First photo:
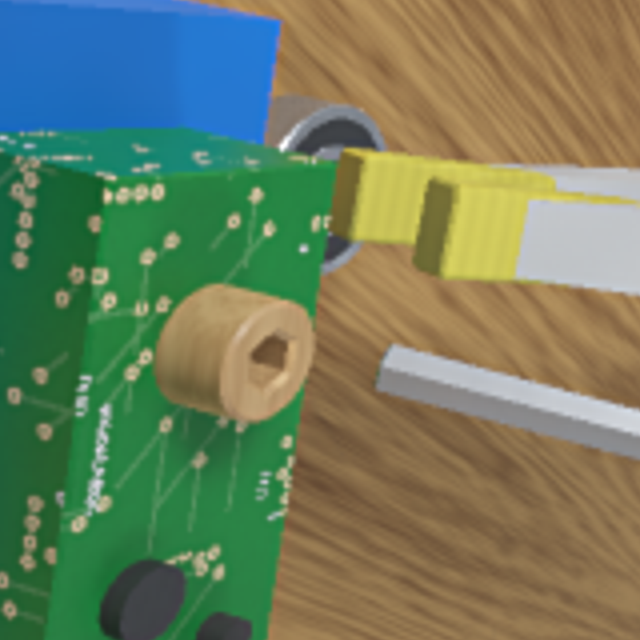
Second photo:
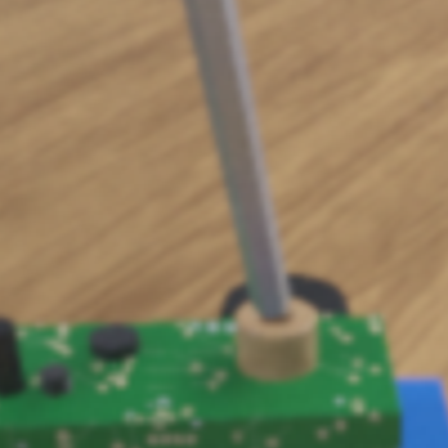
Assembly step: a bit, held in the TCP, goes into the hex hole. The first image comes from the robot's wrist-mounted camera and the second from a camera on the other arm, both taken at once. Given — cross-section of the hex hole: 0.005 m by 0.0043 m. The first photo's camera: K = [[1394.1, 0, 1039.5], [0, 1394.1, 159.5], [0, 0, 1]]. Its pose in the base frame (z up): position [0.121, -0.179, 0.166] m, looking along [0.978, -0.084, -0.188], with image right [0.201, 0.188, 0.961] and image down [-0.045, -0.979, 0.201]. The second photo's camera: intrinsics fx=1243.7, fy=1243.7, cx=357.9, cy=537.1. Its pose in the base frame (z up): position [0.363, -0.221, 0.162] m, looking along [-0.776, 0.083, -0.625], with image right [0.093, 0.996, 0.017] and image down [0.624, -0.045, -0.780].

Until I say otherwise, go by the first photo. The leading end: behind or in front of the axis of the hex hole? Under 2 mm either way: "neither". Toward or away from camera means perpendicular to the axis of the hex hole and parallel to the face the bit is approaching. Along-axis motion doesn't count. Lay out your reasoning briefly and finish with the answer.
The first photo: leading end at [383, 367], hex hole at [272, 362]
The second photo: leading end at [271, 306], hex hole at [275, 314]
Let g be the gap along the axis, d the offset away from the first photo's camera, and s the offset downward in the first photo
s ≈ -2.0 mm
In the first photo it looks 8.4 mm out along the axis: 0.8 g + 0.6 d + 0.01 s = 8.4
In the second photo it looks 1.0 mm out along the axis: 0.88 g - 0.45 d + 0.15 s = 1.0
Solving: g = 5.1 mm, d = 7.2 mm
=> Behind
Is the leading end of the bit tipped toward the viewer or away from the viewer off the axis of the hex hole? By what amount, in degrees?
21 degrees toward
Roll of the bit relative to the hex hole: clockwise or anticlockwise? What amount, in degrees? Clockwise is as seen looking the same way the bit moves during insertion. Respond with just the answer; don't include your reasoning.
9 degrees anticlockwise
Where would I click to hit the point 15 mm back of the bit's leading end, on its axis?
[553, 412]
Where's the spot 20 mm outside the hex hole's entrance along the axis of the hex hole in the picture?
[484, 418]
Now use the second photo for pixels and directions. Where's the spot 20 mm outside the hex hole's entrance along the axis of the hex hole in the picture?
[271, 162]
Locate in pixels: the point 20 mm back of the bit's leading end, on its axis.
[245, 180]
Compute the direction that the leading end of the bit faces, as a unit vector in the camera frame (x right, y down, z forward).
[0.08, 0.51, 0.86]
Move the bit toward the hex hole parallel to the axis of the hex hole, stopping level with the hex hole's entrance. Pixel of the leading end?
[273, 343]
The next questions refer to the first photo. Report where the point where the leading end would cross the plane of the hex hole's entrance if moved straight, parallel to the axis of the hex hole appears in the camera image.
[332, 353]
